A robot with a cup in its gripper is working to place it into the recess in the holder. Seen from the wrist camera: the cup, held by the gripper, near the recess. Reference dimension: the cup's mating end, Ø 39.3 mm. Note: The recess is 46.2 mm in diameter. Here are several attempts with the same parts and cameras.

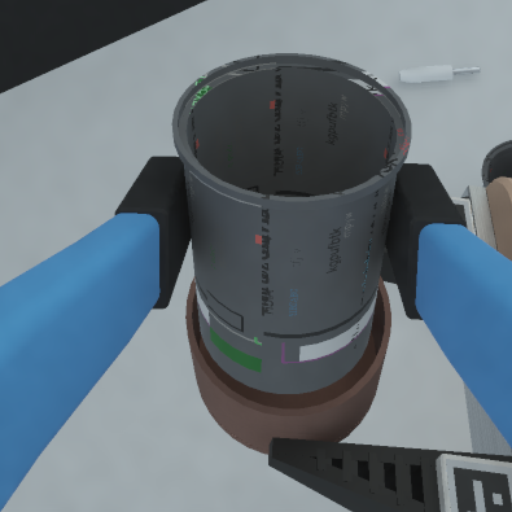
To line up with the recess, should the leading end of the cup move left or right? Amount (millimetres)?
Right, 0.7 mm

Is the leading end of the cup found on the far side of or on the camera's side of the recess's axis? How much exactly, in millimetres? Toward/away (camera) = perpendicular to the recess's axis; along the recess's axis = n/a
Camera's side, 4.6 mm

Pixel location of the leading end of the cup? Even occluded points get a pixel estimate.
[284, 313]

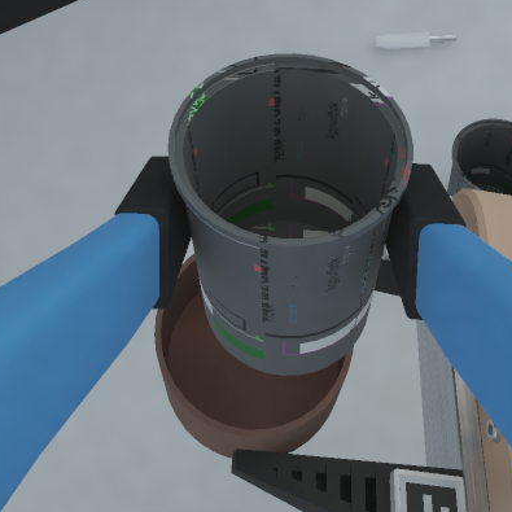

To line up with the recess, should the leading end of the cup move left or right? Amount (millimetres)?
Left, 6.9 mm

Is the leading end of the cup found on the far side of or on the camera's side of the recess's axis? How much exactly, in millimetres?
Far side, 4.6 mm

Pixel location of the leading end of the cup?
[286, 290]

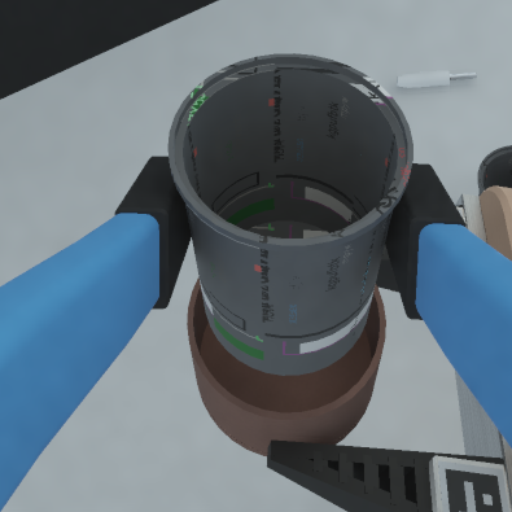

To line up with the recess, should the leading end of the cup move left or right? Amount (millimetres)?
0.0 mm

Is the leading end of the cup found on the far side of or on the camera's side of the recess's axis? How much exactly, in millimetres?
0.0 mm

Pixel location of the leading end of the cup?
[286, 290]

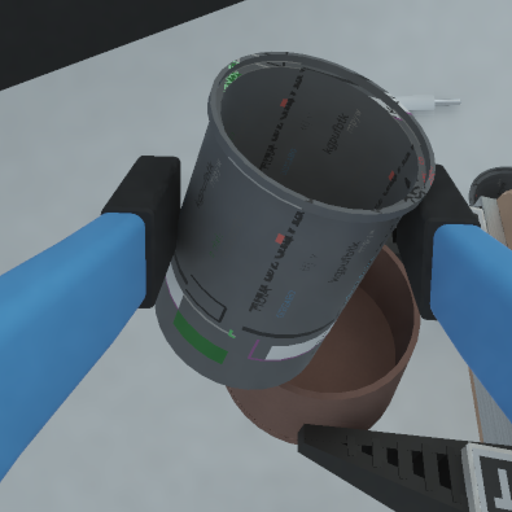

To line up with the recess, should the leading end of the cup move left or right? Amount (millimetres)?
Right, 18.9 mm

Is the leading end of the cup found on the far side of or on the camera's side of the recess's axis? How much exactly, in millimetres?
Camera's side, 12.2 mm

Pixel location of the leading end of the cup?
[238, 306]

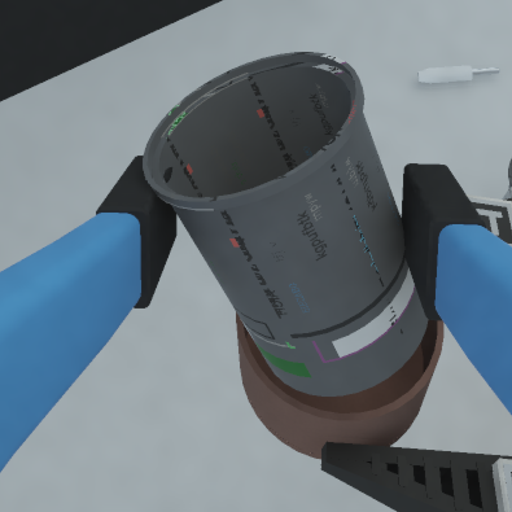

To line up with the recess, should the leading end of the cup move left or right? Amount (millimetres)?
Left, 1.0 mm

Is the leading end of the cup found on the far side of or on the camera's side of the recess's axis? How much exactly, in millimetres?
Camera's side, 5.2 mm

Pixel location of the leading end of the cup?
[342, 315]

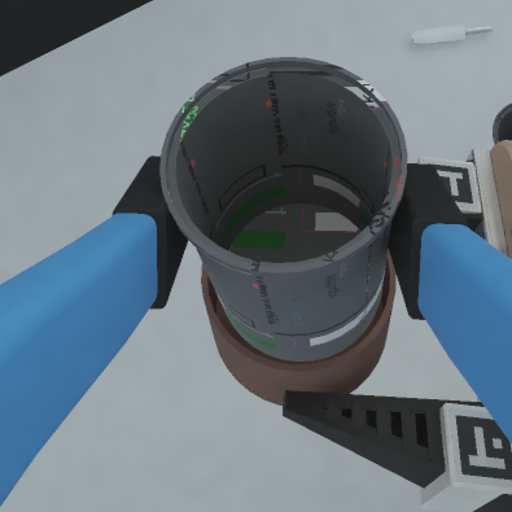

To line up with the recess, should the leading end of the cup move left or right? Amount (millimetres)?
Left, 0.5 mm

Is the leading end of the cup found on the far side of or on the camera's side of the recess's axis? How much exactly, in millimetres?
Camera's side, 4.9 mm

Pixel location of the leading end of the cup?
[299, 275]
